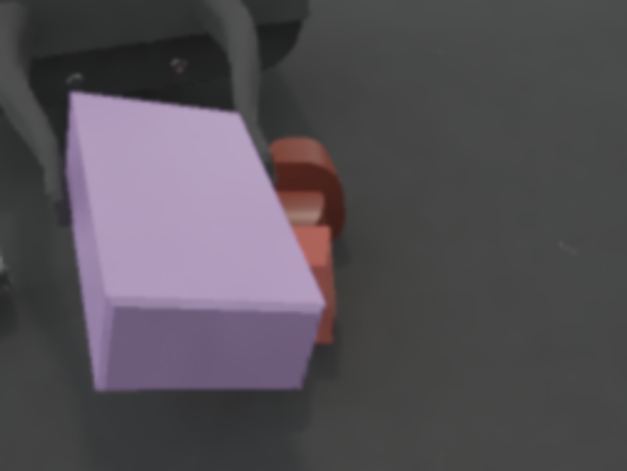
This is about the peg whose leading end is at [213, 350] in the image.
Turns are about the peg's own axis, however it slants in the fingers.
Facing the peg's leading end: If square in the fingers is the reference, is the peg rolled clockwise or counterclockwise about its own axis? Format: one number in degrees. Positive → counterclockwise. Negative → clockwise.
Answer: -18
